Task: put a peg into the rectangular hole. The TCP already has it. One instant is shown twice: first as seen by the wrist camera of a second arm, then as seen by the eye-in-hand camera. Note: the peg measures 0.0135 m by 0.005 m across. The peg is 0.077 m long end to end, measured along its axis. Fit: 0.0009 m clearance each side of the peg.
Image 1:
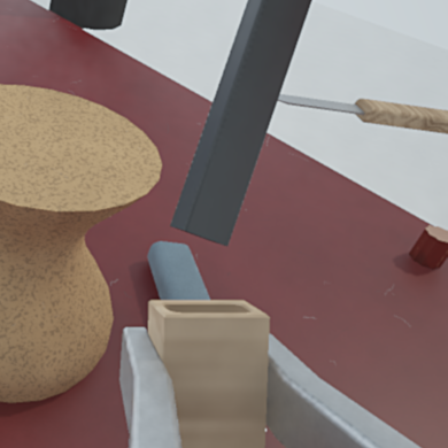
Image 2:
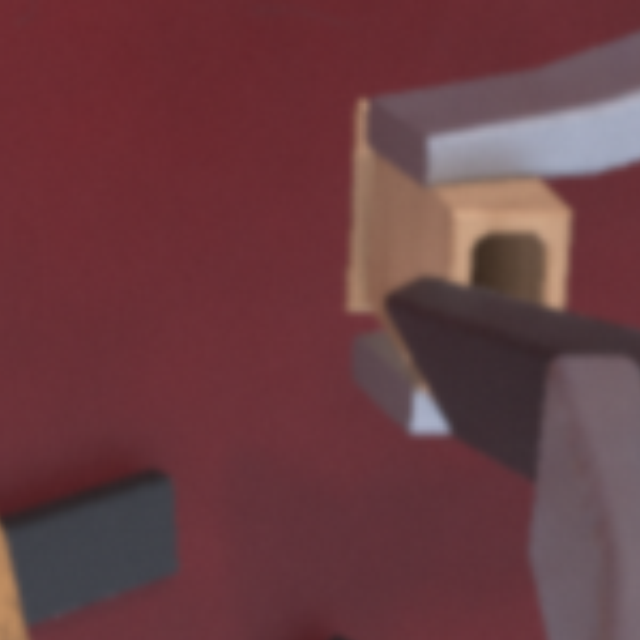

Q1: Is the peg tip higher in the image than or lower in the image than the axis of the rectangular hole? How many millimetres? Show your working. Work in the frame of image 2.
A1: Leading end at (443, 357), rectangular hole at (506, 315)
Gap along the axis ≈ 12.2 mm
Pushed straight in, it lands at (403, 299)
Its miss has a component of 18.0 px up in the image
Scale that way ≈ 10.52 px/mm
Offset = 18.0 / 10.52 = 1.7 mm
=> 1.7 mm higher
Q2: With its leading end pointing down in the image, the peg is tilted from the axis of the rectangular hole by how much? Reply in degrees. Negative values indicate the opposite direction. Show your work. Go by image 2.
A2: Leading end at (443, 357)
20 mm back along its center line: (502, 381)
If it were straight, that would be at (521, 468)
The difference has a component of 81.1 px up in the image
At about 12.4 px/mm, that's 81.1 / 12.4 = 6.5 mm
Its tail end leans asin(6.5 / 20) = 19° that way, so its leading end points down in the image
=> 19
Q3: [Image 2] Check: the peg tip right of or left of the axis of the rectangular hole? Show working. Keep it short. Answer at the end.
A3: Leading end at (443, 357), rectangular hole at (506, 315)
Gap along the axis ≈ 12.2 mm
Pushed straight in, it lands at (403, 299)
Its miss has a component of 103.8 px left
Scale that way ≈ 10.95 px/mm
Offset = 103.8 / 10.95 = 9.5 mm
=> left
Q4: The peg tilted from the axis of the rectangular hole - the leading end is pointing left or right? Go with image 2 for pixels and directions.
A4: right
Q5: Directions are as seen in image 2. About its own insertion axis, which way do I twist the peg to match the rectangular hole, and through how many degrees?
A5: Clockwise, through 27 degrees.
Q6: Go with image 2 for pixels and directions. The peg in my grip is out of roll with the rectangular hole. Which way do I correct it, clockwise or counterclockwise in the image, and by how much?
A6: Clockwise, by 27°.
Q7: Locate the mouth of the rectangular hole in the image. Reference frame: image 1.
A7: (206, 307)
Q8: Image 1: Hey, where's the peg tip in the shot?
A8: (199, 236)
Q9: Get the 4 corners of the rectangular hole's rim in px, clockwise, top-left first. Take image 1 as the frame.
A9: (161, 302), (239, 302), (254, 312), (171, 312)
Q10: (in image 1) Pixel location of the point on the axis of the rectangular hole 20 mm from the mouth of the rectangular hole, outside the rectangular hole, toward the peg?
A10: (209, 203)
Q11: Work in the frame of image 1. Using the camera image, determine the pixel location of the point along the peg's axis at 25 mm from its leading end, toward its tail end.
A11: (238, 121)
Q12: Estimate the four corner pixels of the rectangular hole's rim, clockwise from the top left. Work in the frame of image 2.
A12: (474, 234), (549, 233), (538, 394), (463, 395)
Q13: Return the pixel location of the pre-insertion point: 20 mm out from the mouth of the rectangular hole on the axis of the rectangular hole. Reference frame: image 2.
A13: (585, 414)
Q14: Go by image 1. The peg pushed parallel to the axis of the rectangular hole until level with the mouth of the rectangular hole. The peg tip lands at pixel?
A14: (197, 294)
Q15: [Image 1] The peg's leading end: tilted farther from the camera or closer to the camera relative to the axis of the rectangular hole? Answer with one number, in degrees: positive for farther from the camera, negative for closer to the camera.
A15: -11
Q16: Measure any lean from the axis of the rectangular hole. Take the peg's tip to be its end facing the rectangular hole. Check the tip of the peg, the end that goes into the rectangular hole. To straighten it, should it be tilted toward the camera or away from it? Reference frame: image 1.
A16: Away from it
